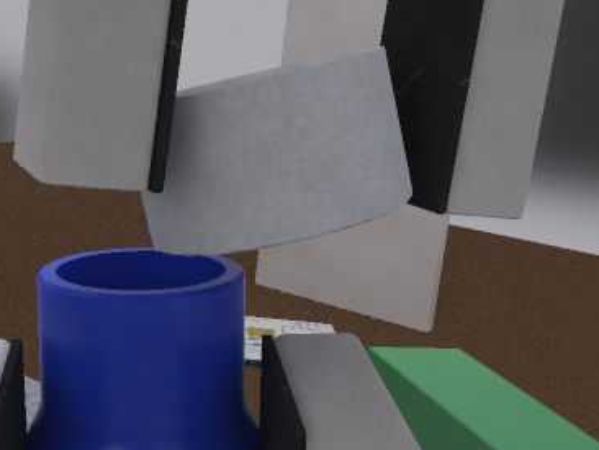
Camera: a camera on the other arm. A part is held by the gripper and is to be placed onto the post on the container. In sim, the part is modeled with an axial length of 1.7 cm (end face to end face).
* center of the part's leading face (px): (280, 218)
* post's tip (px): (140, 268)
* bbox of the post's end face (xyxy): [41, 247, 240, 294]
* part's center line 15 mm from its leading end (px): (254, 96)
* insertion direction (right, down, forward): [0.02, 0.99, 0.17]
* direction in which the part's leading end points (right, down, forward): [0.23, 0.96, 0.13]
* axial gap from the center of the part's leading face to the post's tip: 7.3 mm

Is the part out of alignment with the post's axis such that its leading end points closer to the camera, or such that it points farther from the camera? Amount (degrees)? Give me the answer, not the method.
closer, 1 degree

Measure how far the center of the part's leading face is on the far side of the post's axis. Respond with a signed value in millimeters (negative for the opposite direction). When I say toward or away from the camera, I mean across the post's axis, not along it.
-4.6

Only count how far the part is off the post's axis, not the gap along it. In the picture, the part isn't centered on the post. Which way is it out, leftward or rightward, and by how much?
Rightward, 17.2 mm

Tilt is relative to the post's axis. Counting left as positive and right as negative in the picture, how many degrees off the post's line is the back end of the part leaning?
12°

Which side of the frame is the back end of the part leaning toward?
Left
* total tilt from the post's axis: 12 degrees
